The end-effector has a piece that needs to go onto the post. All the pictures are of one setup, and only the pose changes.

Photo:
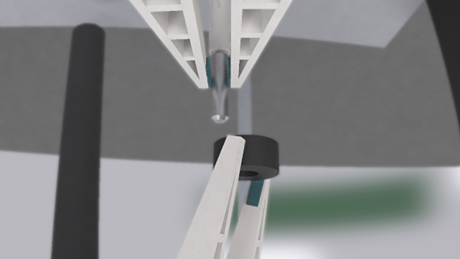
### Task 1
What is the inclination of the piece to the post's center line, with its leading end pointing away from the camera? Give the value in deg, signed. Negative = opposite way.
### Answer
0

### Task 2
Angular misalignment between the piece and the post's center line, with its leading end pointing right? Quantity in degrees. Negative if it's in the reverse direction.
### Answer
+2

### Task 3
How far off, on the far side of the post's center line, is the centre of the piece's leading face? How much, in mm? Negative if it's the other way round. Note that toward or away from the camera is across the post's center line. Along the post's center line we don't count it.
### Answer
-4.7

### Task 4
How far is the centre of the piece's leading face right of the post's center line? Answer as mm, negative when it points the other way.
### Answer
+8.8

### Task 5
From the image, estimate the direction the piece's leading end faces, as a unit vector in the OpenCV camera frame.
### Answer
[0.02, -0.93, 0.37]

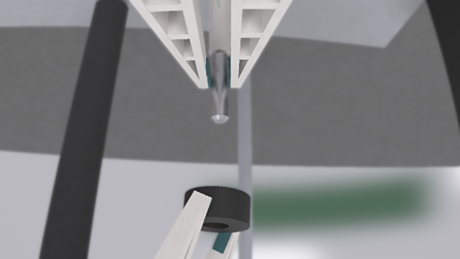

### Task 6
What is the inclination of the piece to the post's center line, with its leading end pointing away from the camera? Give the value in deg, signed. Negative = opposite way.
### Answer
+7

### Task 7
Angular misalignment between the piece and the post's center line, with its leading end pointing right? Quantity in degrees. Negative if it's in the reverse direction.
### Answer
+4

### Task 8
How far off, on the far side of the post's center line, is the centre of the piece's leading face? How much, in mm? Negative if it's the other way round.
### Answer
-2.1

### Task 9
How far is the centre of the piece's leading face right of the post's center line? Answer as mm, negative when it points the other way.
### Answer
-0.9

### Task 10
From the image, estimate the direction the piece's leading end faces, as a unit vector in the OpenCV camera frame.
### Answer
[0.05, -0.87, 0.49]
